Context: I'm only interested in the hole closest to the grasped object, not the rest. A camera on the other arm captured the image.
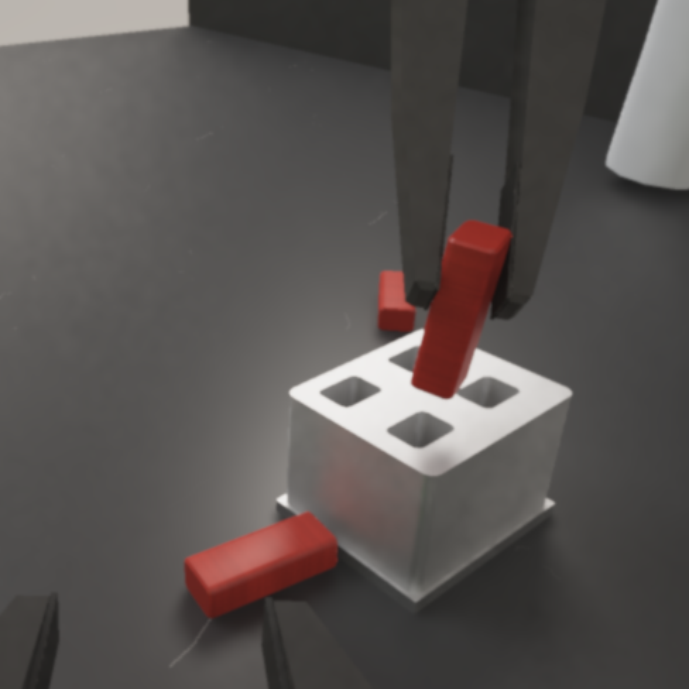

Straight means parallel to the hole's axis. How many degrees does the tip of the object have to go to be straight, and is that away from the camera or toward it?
2.1°, toward the camera
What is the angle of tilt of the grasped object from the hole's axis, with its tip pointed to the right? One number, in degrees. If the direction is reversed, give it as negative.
-6.5
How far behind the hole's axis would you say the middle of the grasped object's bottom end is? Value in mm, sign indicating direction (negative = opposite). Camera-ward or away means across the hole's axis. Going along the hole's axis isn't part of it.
4
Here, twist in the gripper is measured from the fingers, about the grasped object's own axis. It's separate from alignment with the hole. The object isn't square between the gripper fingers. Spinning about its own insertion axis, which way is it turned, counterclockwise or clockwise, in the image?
clockwise
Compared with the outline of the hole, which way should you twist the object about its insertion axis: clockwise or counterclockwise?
Twist it clockwise.
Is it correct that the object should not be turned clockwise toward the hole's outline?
No
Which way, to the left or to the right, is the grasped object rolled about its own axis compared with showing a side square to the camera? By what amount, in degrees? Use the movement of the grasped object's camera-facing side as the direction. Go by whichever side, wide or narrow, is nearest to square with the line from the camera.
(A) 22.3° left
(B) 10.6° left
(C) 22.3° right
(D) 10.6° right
B
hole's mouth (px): [420, 429]
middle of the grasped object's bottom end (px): [438, 381]
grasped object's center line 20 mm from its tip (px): [456, 320]
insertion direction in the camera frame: [0.04, 0.86, 0.50]
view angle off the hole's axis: 56.4°
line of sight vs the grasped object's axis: 58.0°
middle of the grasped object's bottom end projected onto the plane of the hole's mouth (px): [432, 423]
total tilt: 6.9°
